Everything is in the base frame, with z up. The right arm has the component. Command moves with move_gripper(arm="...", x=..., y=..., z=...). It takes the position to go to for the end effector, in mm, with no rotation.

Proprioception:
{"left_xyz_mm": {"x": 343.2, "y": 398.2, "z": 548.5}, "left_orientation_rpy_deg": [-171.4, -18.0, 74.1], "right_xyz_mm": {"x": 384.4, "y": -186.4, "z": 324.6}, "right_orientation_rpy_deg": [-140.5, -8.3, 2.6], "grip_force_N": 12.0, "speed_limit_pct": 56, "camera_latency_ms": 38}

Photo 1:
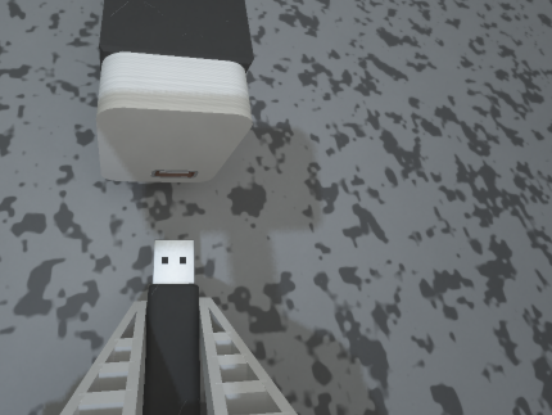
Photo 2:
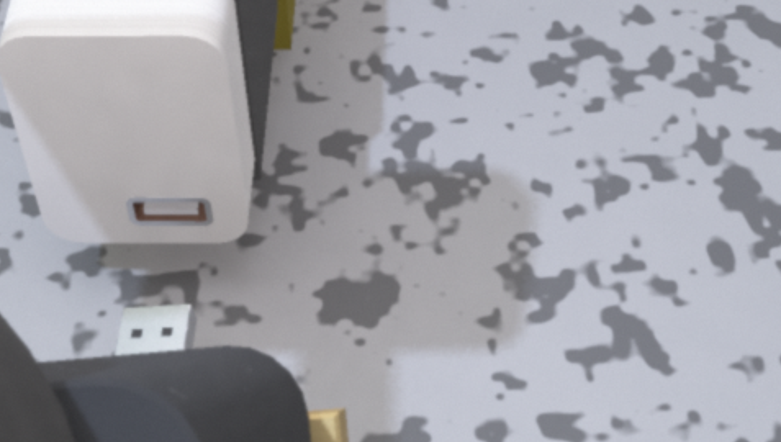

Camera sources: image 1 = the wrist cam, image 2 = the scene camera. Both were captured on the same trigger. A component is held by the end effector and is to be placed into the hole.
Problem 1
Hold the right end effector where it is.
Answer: move_gripper(arm="right", x=384.4, y=-186.4, z=324.6)
